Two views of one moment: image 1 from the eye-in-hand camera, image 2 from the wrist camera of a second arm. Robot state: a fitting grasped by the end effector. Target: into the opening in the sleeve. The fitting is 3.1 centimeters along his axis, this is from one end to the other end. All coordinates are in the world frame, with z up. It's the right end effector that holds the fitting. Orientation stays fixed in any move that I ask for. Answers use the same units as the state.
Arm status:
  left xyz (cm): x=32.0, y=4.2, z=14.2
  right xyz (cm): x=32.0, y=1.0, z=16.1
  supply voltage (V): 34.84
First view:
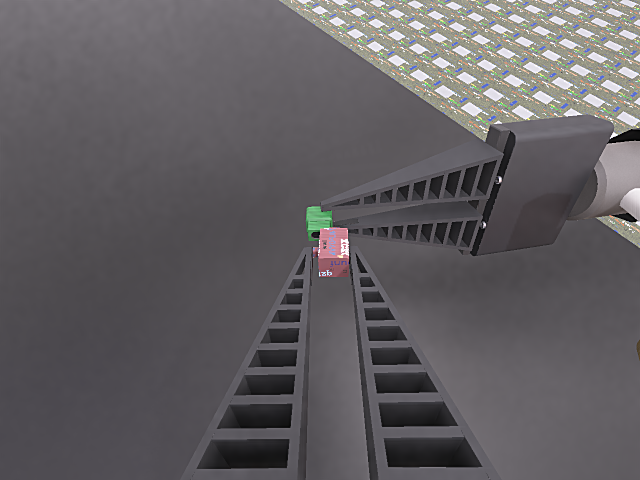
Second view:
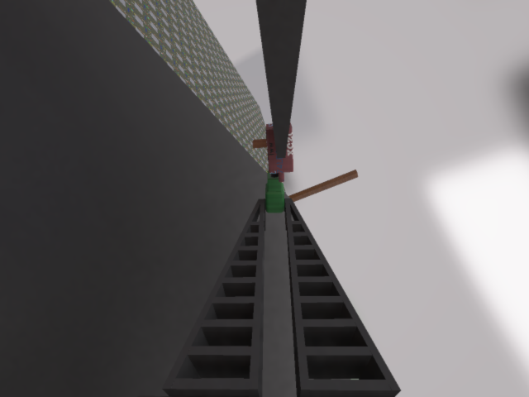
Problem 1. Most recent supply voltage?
34.84 V
